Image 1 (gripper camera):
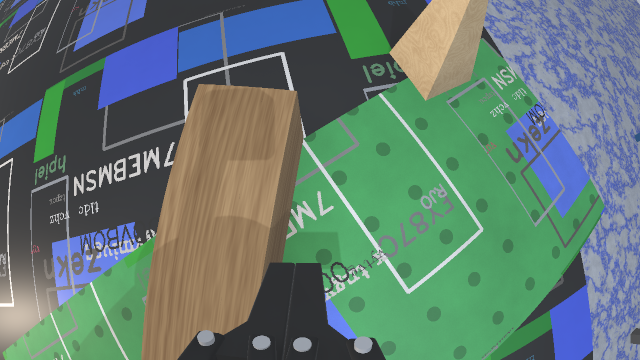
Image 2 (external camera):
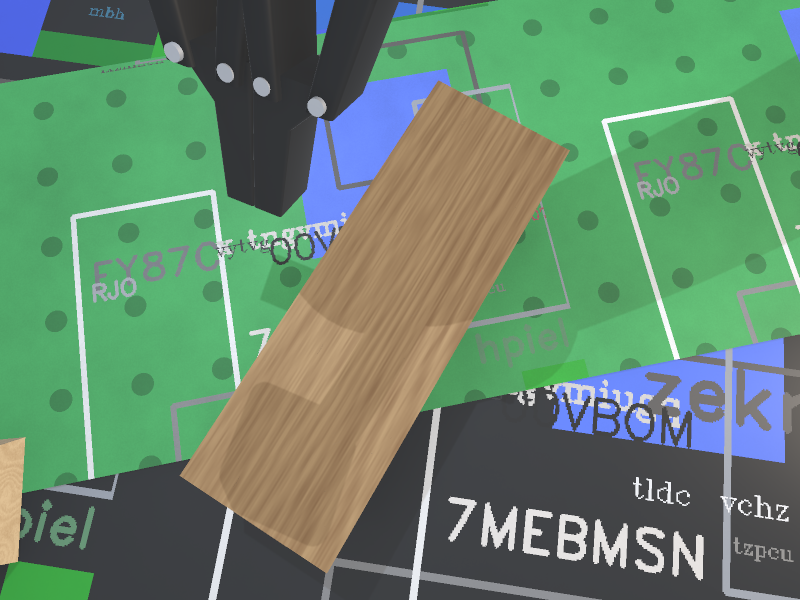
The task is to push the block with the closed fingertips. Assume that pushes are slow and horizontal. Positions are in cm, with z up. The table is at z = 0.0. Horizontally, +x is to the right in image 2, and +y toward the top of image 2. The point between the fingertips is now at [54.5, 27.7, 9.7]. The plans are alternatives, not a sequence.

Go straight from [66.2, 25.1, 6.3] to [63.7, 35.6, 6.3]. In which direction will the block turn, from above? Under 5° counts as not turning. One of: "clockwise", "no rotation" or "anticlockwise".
anticlockwise

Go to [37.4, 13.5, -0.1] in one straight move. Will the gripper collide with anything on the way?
Yes.

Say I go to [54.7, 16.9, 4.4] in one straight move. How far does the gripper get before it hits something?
About 5.6 cm
